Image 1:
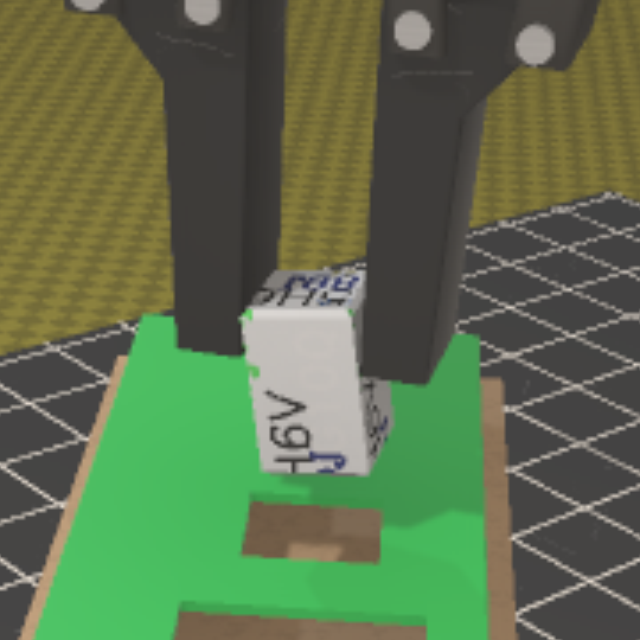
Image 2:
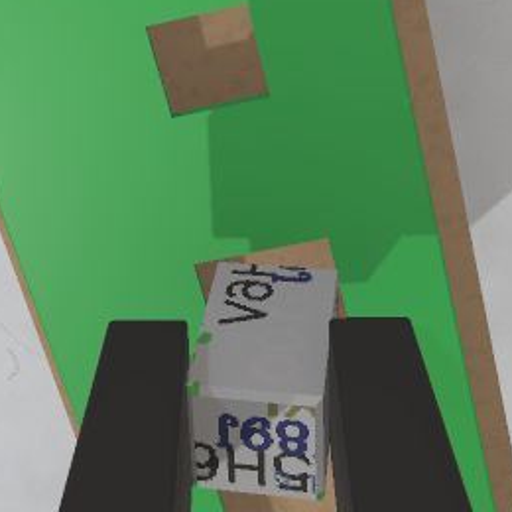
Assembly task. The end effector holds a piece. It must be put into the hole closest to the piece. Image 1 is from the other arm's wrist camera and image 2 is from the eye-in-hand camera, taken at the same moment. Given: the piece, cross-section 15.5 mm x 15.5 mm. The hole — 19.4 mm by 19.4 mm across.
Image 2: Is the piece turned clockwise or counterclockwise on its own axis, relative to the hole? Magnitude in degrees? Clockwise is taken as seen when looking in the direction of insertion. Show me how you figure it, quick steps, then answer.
Across its leading end, its midline runs from (228, 306) to (331, 314)
Matched to the hole, that would run from (229, 314) to (330, 305)
So it's rolled about 12° clockwise
Answer: clockwise, 12°
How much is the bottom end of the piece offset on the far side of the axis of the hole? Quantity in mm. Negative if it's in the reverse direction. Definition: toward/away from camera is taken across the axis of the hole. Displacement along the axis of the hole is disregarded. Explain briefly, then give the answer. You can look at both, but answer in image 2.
Image 2: leading end at (279, 310), hole at (275, 307)
Image 1: leading end at (329, 452), hole at (313, 527)
Let g be the gap along the axis, d the offset away from image 2's camera, and s the offset to the right in image 2
s ≈ 0.5 mm
In image 2 it looks 0.3 mm out along the axis: 0.58 g + 0.82 d = 0.3
In image 1 it looks 10.8 mm out along the axis: 0.88 g - 0.46 d - 0.1 s = 10.8
Solving: g = 9.1 mm, d = -6.1 mm
Answer: -6.1
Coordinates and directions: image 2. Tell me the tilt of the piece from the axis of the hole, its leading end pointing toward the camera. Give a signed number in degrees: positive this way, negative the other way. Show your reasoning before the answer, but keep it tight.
Leading end at (279, 310)
20 mm back along its center line: (260, 417)
If it were straight, that would be at (284, 411)
The difference has a component of 5.9 px away from the camera
At about 6.86 px/mm, that's 5.9 / 6.86 = 0.9 mm
Its tail end leans asin(0.9 / 20) = 3° that way, so its leading end points toward the camera
Answer: 3
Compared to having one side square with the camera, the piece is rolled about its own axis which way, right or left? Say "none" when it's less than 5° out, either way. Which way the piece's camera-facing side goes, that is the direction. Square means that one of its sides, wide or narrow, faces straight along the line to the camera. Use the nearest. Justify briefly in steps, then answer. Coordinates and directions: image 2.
Across its leading end, its midline runs from (228, 306) to (331, 314)
Square to the camera, that would run from (228, 299) to (330, 320)
So it's rolled about 9° left
Answer: left
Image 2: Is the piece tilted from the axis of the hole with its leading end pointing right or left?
right
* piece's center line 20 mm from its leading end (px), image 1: (313, 322)
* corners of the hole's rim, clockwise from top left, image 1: (251, 492), (383, 500), (379, 564), (240, 555)
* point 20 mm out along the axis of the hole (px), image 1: (319, 399)
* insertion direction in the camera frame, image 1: [-0.05, 0.85, 0.52]
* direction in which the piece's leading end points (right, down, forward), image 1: [0.10, 0.84, 0.53]
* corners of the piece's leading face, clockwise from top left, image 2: (226, 263), (331, 271), (331, 355), (230, 347)
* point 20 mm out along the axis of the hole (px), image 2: (279, 401)
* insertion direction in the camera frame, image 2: [0.06, -0.37, 0.93]
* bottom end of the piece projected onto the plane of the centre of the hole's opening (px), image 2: (277, 271)
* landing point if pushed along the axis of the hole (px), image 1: (326, 508)
